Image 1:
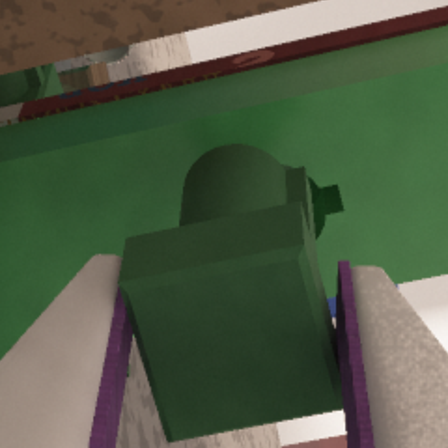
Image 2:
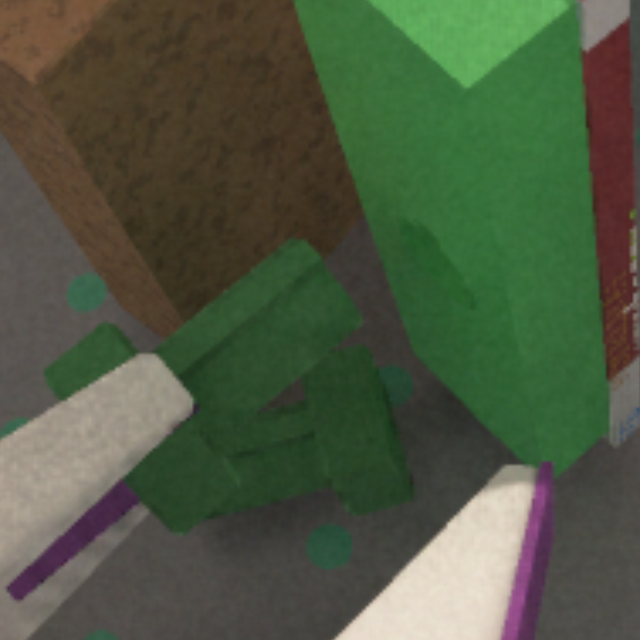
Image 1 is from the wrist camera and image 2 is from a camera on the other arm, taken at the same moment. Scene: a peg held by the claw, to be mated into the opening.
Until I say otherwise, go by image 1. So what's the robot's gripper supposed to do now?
Shift the peg 5.1 mm to the right and 8.8 mm further from the camera. Then guide it straight in.
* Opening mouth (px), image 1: (273, 211)
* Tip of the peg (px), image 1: (237, 194)
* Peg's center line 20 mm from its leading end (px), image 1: (235, 268)
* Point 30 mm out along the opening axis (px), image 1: (276, 324)
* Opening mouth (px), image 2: (436, 264)
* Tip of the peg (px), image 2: (326, 281)
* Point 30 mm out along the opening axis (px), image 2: (261, 409)
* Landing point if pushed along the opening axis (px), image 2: (392, 227)
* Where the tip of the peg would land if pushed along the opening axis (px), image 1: (238, 157)
